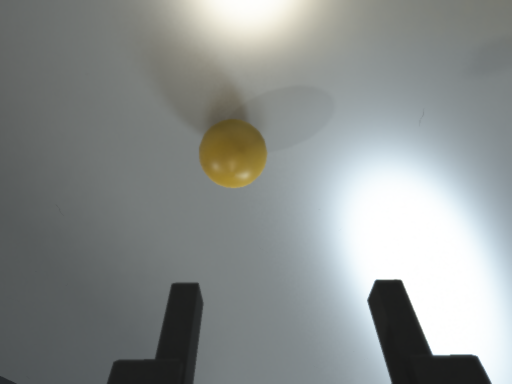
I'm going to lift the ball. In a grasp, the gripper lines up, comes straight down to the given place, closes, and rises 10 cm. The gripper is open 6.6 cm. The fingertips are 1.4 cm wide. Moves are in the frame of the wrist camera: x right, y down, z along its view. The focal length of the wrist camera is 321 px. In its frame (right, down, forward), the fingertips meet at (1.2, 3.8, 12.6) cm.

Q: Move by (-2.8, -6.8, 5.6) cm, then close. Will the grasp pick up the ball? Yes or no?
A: Yes
